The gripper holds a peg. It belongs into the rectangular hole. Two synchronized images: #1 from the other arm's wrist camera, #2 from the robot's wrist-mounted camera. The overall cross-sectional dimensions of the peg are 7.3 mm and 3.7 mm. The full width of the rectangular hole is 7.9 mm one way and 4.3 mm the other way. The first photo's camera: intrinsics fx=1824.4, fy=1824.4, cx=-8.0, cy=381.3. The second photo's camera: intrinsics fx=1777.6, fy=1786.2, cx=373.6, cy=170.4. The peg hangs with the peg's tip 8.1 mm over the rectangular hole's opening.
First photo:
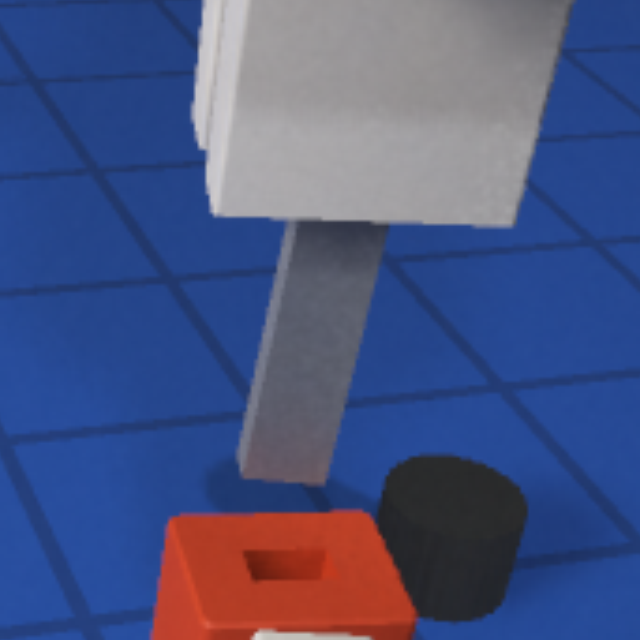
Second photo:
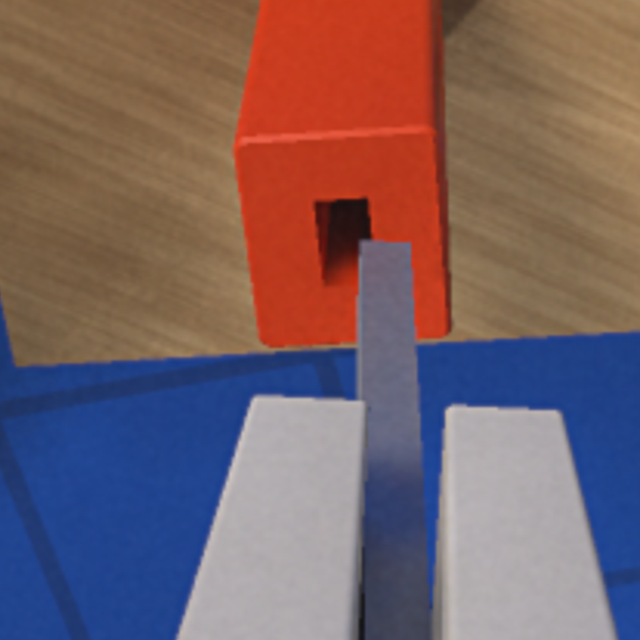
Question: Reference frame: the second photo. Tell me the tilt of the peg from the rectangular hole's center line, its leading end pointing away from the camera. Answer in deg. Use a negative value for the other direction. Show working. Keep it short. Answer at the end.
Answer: If it were straight, the peg would be seen about 33° from end-on
It's seen about 36° from end-on
Its tail end leans 36 - 33 = 3° away from the camera, so its leading end points towards the camera
So: -3
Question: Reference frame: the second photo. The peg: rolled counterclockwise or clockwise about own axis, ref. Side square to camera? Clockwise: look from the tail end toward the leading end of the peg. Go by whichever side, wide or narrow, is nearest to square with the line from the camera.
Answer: clockwise
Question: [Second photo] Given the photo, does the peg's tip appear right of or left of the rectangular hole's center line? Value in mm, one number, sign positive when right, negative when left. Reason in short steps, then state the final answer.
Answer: Leading end at (383, 282), rectangular hole at (345, 243)
Gap along the axis ≈ 8.1 mm
Pushed straight in, it lands at (384, 226)
Its miss has a component of 38.6 px right
Scale that way ≈ 12.85 px/mm
Offset = 38.6 / 12.85 = 3.0 mm
So: 3.0
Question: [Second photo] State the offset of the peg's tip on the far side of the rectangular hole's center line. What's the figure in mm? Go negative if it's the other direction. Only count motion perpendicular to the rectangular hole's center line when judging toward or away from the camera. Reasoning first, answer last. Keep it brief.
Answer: The second photo: leading end at (383, 282), rectangular hole at (345, 243)
The first photo: leading end at (280, 469), rectangular hole at (290, 564)
Let g be the gap along the axis, d the offset away from the second photo's camera, and s the offset to the right in the second photo
s ≈ 3.0 mm
In the second photo it looks 2.7 mm out along the axis: 0.52 g + 0.85 d - 0.02 s = 2.7
In the first photo it looks 7.9 mm out along the axis: 0.79 g + 0.15 d + 0.59 s = 7.9
Solving: g = 8.1 mm, d = -1.7 mm
So: -1.7
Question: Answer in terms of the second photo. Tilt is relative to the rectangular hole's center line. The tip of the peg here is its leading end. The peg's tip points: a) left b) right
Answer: a
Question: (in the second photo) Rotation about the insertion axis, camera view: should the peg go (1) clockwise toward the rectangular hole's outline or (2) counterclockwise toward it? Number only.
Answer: 2
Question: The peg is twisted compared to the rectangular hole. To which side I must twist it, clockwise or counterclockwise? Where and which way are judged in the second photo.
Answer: Counterclockwise
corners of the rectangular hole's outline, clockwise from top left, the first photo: (241, 550), (327, 548), (340, 578), (252, 581)
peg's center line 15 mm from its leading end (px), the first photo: (315, 321)
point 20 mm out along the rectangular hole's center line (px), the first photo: (326, 375)
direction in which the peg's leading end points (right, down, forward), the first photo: [-0.11, 0.85, 0.52]
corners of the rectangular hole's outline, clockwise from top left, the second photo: (313, 200), (368, 197), (376, 284), (323, 287)
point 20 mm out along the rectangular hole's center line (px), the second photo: (335, 396)
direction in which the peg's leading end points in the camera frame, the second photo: [-0.01, -0.53, 0.85]
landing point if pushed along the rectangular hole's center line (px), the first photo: (267, 542)
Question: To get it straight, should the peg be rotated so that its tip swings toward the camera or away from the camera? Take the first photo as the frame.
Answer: Away from the camera
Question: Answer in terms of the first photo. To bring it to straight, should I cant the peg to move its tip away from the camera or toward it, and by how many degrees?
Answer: Tip away from the camera, 3°
